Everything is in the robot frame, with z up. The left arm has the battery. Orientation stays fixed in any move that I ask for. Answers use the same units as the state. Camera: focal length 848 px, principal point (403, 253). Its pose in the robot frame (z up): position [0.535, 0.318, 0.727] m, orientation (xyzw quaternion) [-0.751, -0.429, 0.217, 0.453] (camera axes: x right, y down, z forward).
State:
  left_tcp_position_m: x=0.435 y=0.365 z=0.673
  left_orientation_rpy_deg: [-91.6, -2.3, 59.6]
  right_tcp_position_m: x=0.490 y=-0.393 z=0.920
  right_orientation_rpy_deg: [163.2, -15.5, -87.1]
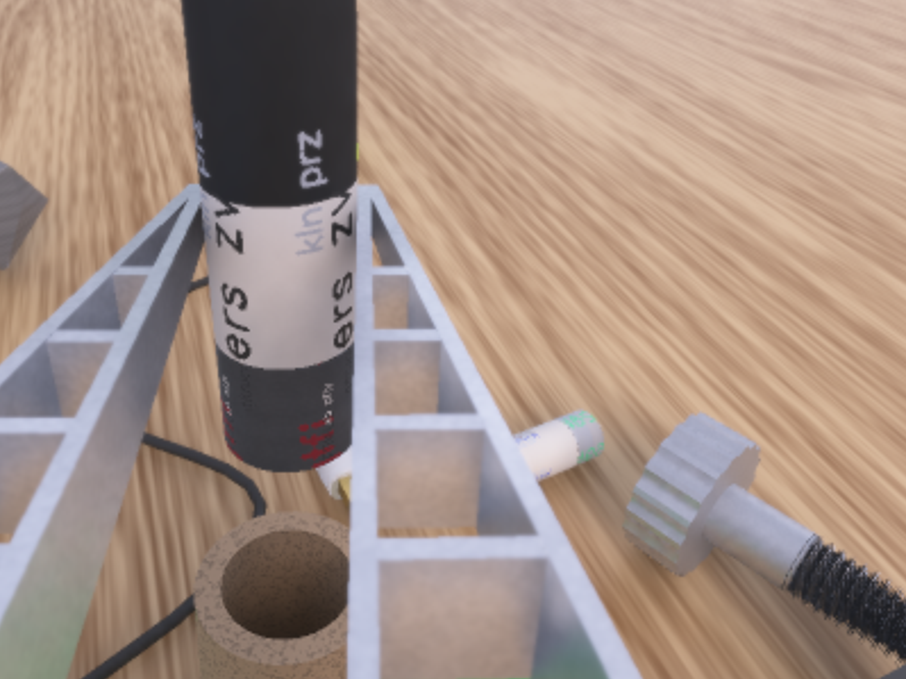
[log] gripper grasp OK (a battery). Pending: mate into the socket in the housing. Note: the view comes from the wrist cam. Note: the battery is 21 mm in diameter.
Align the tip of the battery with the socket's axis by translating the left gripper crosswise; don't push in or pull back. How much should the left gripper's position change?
x=0.005 y=-0.003 z=0.000
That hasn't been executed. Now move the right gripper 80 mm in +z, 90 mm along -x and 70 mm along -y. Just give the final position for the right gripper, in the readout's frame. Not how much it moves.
x=0.400 y=-0.463 z=1.000
